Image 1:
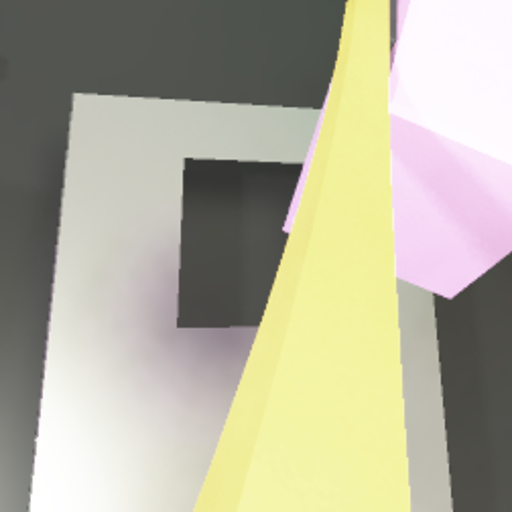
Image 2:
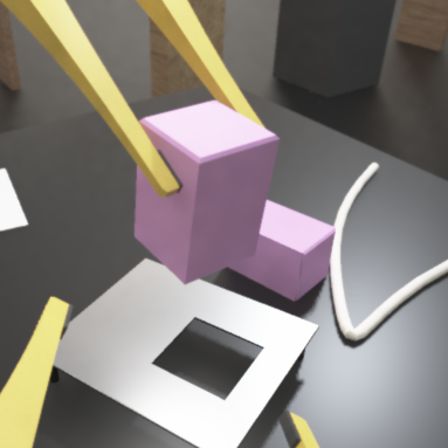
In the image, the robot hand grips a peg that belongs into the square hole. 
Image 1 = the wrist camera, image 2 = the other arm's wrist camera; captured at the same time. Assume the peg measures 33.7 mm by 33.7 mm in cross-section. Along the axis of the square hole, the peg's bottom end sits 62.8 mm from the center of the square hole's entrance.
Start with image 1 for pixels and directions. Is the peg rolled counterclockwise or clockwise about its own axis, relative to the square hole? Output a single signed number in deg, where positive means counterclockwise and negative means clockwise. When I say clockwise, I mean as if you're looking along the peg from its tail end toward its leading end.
-21
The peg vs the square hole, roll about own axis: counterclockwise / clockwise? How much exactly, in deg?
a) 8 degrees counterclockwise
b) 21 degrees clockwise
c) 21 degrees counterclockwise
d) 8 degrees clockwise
b
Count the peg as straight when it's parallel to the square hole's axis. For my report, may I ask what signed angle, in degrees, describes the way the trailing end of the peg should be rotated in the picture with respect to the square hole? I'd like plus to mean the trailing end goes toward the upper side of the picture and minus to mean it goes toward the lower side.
-6°
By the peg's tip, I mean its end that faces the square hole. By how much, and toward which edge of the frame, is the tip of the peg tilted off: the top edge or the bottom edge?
6° toward the bottom edge
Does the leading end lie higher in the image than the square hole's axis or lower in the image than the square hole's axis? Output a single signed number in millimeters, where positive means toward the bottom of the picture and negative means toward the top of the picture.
4.3
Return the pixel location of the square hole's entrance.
(260, 240)
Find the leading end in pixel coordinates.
(386, 184)
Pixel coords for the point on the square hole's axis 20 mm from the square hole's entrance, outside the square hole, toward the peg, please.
(284, 217)
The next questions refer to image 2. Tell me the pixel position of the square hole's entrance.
(208, 355)
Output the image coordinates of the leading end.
(193, 248)
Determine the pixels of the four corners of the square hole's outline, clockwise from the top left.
(194, 316), (265, 347), (225, 401), (150, 363)
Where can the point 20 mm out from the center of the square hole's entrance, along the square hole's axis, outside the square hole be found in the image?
(210, 323)
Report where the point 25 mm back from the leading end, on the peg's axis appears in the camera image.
(200, 194)
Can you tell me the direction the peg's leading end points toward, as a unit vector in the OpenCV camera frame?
[-0.04, 0.78, 0.63]
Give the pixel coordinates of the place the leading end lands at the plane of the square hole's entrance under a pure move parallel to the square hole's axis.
(191, 360)
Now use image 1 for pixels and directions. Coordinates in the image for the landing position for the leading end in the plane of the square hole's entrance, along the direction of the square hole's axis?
(290, 262)
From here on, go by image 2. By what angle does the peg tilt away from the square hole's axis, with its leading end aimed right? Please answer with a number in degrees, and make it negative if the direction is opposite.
-5
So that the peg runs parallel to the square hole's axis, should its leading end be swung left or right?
right
